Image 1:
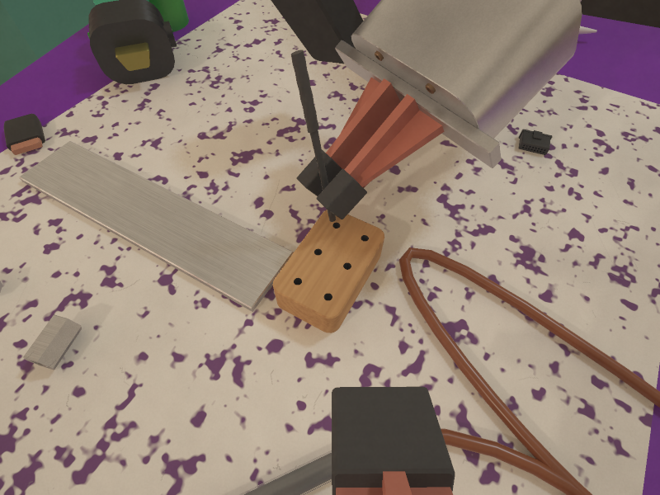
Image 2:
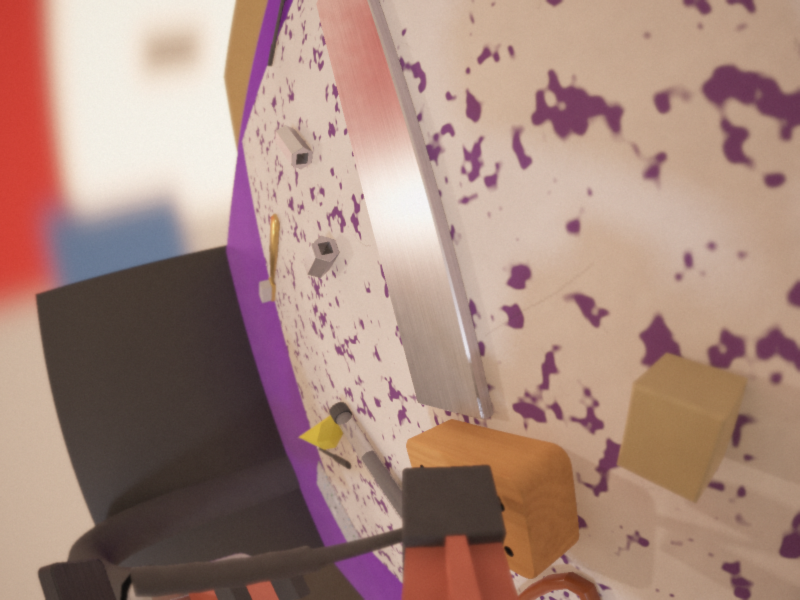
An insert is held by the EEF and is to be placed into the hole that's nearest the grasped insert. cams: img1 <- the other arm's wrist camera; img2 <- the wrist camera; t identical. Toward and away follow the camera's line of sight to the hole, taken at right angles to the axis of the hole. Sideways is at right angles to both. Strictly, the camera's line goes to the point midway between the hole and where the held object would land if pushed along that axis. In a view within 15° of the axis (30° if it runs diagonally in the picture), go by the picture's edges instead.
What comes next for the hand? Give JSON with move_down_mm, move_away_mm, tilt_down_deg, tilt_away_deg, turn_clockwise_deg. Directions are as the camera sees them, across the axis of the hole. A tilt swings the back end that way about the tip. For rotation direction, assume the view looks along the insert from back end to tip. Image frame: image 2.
{"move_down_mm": 1.6, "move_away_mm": 2.9, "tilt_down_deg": 8, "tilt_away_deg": 18, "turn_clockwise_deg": 0}
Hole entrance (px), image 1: [336, 225]
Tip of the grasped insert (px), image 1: [332, 219]
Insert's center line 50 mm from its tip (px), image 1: [314, 134]
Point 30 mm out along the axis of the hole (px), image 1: [337, 188]
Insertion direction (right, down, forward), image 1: [-0.01, 0.55, 0.83]
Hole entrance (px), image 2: [499, 505]
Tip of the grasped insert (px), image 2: [496, 500]
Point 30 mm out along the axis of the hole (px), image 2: [406, 561]
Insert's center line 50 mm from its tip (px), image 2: [323, 556]
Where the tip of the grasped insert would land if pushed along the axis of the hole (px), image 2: [500, 497]
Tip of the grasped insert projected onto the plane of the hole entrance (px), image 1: [332, 221]
